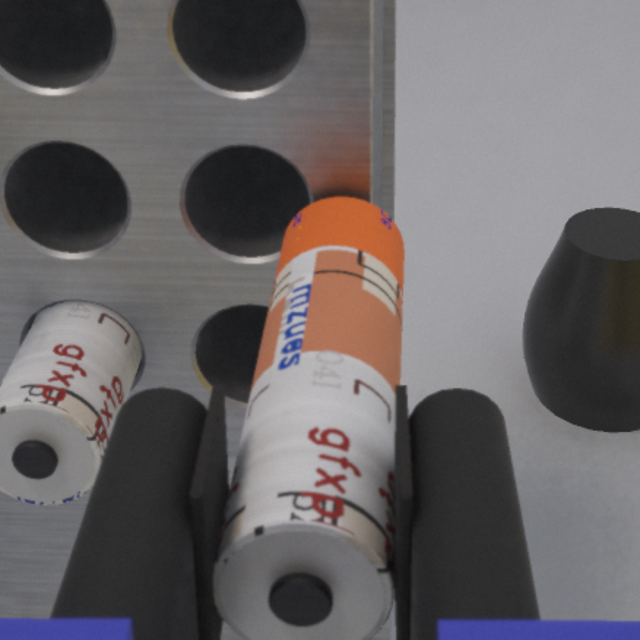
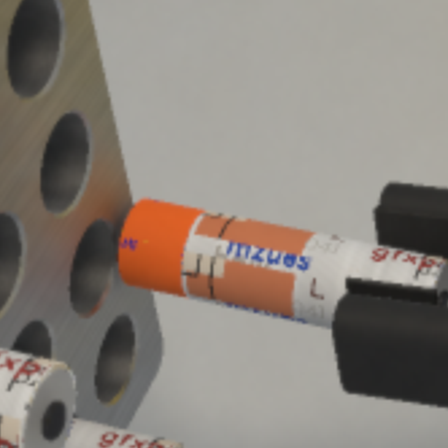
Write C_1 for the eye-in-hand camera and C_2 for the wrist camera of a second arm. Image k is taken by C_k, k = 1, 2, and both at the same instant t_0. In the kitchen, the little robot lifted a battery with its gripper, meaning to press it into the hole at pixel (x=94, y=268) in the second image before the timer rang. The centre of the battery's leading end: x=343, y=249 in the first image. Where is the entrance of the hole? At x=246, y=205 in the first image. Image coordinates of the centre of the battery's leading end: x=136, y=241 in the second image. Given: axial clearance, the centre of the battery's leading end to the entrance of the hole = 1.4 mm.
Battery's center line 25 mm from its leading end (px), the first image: x=331, y=350
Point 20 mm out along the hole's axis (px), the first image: x=225, y=278
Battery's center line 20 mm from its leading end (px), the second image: x=226, y=260
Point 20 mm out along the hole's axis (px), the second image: x=187, y=288
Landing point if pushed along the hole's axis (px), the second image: x=130, y=240
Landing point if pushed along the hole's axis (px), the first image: x=344, y=244

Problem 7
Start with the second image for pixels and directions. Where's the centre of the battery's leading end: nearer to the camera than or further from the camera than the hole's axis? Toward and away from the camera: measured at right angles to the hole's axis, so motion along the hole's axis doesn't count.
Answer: Further
